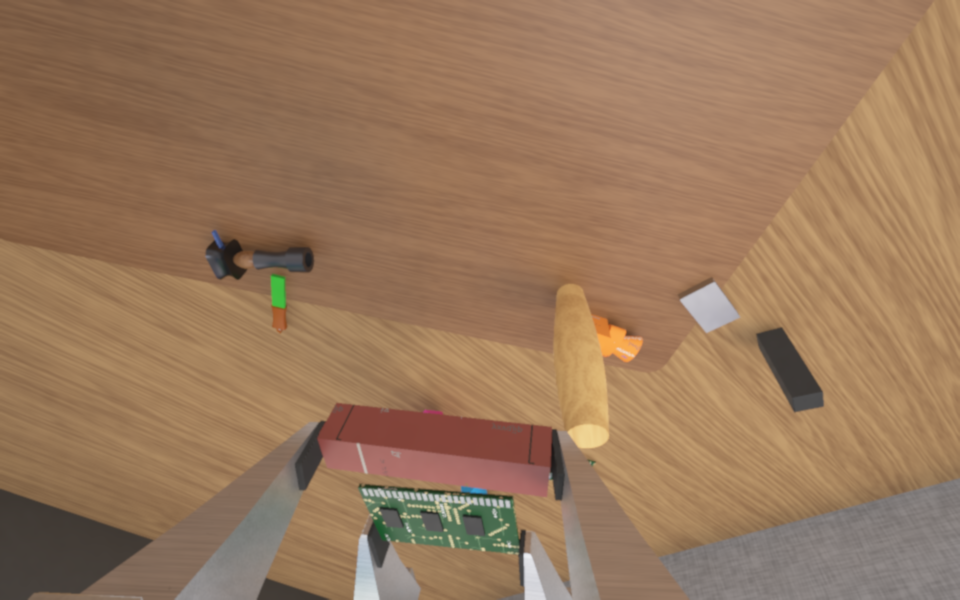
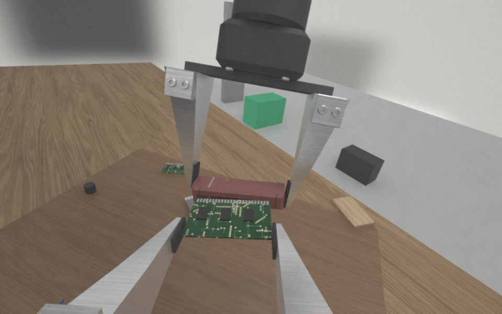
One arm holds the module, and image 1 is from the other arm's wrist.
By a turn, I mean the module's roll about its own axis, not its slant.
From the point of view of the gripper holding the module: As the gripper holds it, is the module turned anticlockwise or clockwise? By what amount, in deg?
0°

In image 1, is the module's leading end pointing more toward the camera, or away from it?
Toward

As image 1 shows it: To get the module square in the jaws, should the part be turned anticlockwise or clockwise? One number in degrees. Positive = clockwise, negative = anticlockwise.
0
